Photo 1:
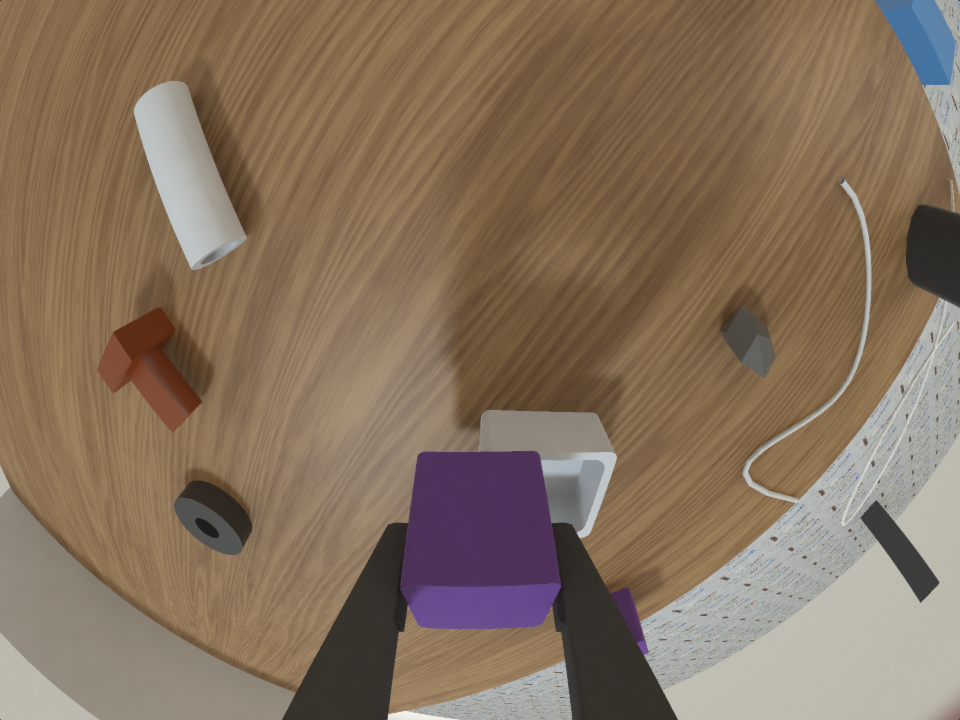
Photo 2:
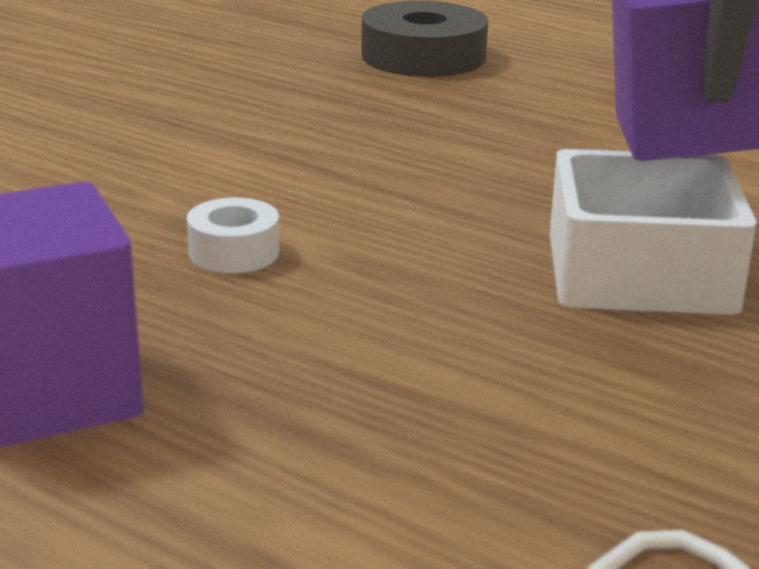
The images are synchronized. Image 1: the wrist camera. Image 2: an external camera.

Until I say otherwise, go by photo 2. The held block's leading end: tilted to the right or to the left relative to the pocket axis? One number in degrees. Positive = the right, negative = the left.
7
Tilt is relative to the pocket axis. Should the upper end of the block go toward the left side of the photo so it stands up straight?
No
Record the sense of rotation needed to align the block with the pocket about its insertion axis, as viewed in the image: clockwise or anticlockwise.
clockwise
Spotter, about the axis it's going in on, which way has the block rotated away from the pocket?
Counterclockwise
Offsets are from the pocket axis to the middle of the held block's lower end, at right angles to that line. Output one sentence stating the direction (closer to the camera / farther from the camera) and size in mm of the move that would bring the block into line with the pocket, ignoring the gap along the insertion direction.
Move it 26.3 mm closer to the camera.
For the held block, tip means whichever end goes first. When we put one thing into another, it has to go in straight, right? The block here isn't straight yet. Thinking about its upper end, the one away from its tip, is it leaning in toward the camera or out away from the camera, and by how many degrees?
In toward the camera, 3 degrees.
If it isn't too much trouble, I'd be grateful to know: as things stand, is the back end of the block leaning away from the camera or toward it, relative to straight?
Toward
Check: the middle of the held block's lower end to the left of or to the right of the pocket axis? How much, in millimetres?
8.5 mm right
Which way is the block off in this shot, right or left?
It's off to the right.
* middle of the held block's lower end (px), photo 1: [478, 489]
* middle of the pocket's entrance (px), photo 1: [542, 501]
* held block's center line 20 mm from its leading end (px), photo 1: [479, 541]
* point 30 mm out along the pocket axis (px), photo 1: [553, 567]
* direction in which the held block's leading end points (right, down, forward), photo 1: [-0.01, -0.55, 0.84]
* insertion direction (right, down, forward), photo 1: [0.00, -0.43, 0.90]
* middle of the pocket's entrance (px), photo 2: [651, 185]
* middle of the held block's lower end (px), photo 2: [690, 129]
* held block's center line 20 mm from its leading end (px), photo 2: [690, 61]
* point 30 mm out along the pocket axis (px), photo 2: [664, 78]
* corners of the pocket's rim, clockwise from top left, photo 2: [569, 153], [715, 159], [742, 220], [580, 214]
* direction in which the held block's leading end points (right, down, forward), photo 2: [0.12, 0.87, 0.47]
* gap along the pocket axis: 7.3 mm
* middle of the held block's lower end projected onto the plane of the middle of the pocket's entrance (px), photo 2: [687, 153]
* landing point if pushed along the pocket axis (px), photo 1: [478, 474]
